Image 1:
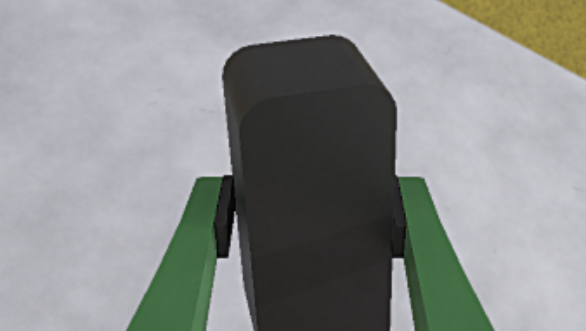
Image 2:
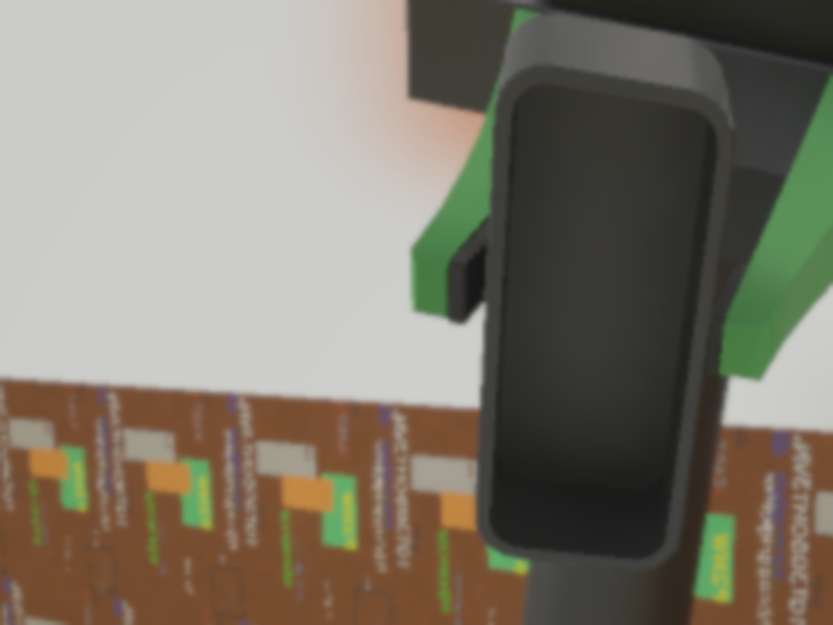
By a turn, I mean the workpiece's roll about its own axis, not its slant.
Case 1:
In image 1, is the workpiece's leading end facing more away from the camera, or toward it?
away

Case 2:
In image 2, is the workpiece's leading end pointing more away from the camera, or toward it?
toward

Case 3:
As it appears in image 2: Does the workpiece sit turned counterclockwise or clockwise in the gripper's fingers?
clockwise

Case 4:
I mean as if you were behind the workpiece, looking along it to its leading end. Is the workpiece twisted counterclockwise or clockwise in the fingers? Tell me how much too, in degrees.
1.9 degrees counterclockwise
